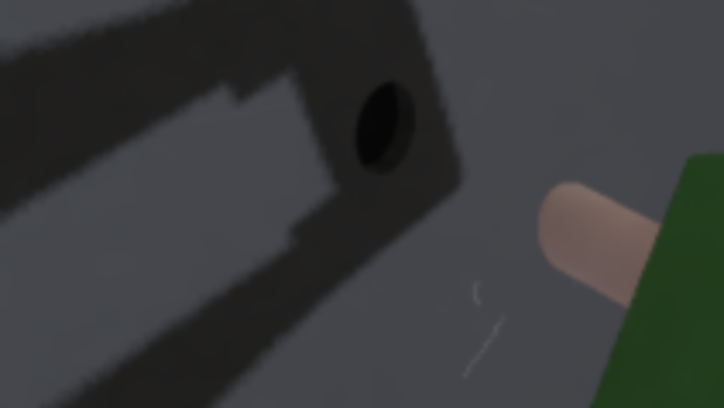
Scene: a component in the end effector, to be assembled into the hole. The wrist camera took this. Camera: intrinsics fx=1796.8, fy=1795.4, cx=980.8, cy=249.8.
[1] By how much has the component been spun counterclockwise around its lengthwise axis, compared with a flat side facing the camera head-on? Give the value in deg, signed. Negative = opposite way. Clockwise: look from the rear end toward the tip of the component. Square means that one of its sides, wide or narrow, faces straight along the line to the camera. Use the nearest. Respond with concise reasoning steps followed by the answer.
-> Across its tip, its midline runs from [541, 247] to [599, 208]
Square to the camera, that would run from [552, 260] to [589, 195]
So it's rolled about 34° clockwise
Answer: -34
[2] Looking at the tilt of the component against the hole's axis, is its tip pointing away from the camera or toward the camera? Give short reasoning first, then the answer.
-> Tip at [571, 227]
10 mm back along its center line: [648, 269]
If it were straight, that would be at [662, 274]
The difference has a component of 13.0 px toward the camera
At about 7.44 px/mm, that's 13.0 / 7.44 = 1.7 mm
Its rear end leans asin(1.7 / 10) = 10° that way, so its tip points away from the camera
Answer: away
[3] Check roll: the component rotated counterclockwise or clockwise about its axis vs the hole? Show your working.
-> Across its tip, its midline runs from [541, 247] to [599, 208]
Matched to the hole, that would run from [539, 236] to [601, 219]
So it's rolled about 21° counterclockwise
Answer: counterclockwise
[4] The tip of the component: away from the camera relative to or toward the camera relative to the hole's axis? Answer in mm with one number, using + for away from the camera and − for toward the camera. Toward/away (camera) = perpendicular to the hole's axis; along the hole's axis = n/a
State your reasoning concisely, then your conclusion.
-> Tip at [571, 227], hole at [385, 128]
Gap along the axis ≈ 18.5 mm
Pushed straight in, it lands at [415, 147]
Its miss has a component of 35.0 px away from the camera
Scale that way ≈ 8.58 px/mm
Offset = 35.0 / 8.58 = 4.1 mm
Answer: 4.1
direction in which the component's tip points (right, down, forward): [-0.74, -0.33, 0.59]
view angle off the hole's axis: 46 deg
